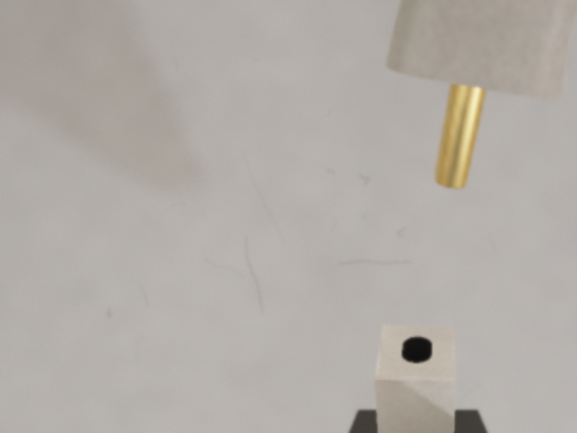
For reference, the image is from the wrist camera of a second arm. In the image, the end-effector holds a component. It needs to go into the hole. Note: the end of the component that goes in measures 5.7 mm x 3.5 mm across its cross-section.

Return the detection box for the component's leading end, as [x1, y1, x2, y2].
[433, 169, 466, 189]
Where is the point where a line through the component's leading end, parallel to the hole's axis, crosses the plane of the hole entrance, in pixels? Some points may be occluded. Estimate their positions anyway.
(445, 371)
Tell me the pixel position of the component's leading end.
(450, 179)
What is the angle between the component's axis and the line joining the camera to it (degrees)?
71 degrees
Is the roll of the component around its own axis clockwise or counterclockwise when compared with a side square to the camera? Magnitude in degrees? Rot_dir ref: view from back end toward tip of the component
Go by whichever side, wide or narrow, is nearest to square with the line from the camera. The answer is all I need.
Counterclockwise, 4 degrees
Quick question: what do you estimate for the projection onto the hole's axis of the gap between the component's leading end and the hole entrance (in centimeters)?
2.6 cm
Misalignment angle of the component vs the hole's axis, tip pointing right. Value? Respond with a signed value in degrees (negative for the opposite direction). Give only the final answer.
-10
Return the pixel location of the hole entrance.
(417, 349)
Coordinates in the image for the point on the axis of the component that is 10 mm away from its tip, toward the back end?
(469, 78)
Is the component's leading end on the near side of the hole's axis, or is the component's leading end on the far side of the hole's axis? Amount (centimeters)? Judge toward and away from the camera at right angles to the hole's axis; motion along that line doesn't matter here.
Near side, 0.5 cm
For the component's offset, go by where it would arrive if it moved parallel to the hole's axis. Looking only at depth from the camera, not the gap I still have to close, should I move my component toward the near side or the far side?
Toward the far side.
